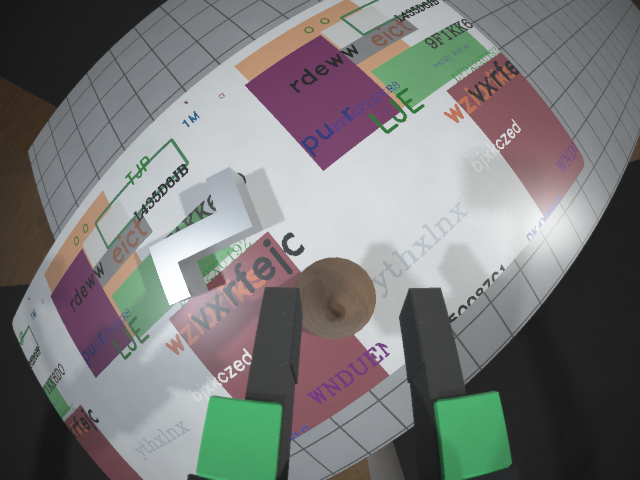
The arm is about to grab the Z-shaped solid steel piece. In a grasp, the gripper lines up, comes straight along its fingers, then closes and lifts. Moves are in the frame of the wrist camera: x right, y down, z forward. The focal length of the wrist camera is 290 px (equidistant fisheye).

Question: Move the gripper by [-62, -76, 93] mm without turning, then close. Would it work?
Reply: No.

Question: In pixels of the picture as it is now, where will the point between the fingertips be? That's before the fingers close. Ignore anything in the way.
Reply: [258, 176]

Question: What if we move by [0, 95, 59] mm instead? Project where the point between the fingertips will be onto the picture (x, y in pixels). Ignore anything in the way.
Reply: [340, 411]

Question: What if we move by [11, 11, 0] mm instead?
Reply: [376, 326]

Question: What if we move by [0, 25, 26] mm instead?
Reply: [346, 338]

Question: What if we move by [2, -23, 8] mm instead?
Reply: [356, 250]

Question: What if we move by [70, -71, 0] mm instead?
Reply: [489, 152]

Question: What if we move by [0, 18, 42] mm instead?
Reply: [344, 317]

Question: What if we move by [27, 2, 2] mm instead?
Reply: [410, 304]

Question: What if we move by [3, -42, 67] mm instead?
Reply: [347, 218]
